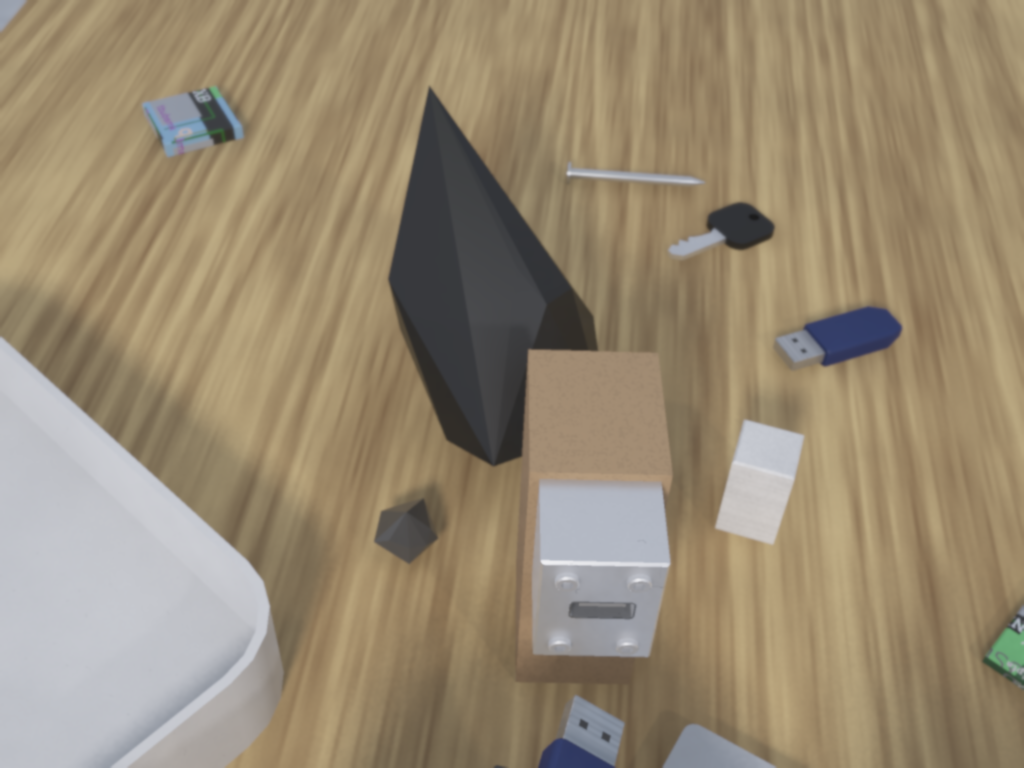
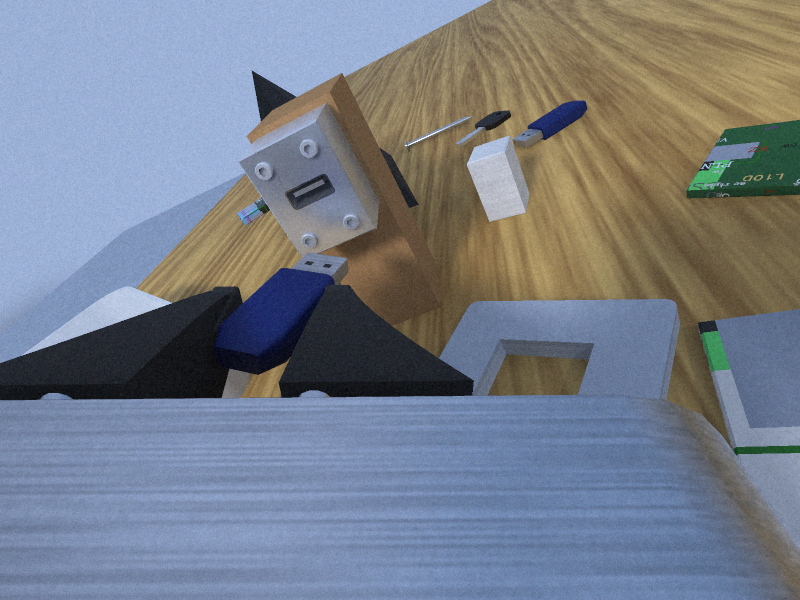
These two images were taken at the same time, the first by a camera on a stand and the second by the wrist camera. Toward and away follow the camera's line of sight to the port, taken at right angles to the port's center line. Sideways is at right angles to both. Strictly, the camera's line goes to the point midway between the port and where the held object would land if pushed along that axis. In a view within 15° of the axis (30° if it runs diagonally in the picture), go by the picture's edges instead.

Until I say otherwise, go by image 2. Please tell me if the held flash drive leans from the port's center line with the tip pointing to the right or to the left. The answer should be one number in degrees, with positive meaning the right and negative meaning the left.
16.5
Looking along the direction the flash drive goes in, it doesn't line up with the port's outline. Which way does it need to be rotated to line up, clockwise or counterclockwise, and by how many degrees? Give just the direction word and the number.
counterclockwise 24.6
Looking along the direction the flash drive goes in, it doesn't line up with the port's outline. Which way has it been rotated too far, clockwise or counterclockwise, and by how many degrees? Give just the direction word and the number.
clockwise 24.6
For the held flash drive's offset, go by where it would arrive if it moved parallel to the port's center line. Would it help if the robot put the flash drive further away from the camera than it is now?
No
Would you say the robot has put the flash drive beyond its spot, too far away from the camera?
Yes
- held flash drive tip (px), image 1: (595, 713)
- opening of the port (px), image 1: (602, 610)
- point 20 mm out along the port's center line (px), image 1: (607, 698)
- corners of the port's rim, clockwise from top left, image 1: (572, 602), (634, 603), (631, 617), (570, 616)
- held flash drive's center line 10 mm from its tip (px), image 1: (584, 753)
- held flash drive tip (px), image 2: (328, 262)
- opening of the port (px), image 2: (309, 192)
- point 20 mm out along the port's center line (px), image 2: (297, 222)
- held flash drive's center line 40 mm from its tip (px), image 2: (246, 350)
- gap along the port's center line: 15 mm
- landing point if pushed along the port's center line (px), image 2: (334, 237)
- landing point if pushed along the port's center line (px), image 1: (592, 649)
